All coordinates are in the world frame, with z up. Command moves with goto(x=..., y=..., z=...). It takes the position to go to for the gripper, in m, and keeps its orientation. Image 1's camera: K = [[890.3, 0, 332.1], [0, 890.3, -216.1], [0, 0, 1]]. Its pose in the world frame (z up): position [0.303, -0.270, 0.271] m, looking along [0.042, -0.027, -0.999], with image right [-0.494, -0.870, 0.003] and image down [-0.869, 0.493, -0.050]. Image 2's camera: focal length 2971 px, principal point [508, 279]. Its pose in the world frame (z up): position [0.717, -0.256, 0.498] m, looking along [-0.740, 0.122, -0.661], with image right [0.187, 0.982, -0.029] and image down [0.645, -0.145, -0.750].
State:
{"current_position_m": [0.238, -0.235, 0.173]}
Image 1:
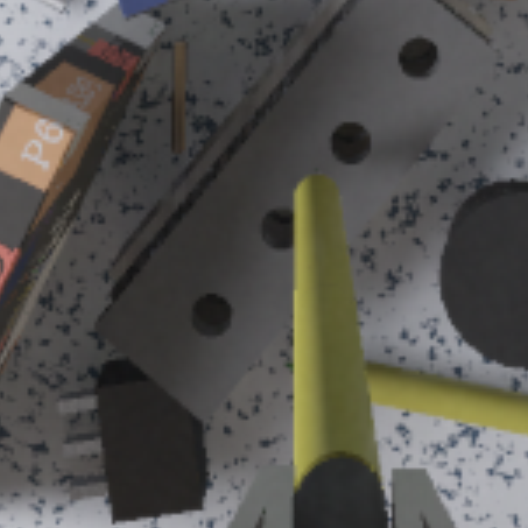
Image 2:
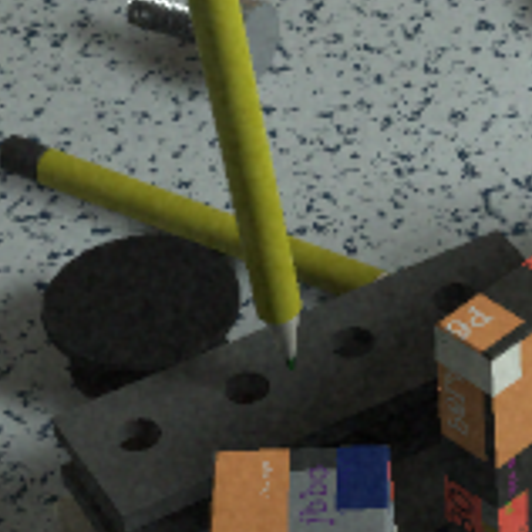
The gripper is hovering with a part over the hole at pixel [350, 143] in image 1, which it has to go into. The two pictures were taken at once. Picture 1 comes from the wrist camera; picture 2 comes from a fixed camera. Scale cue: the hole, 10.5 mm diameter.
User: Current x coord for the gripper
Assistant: 0.238 m
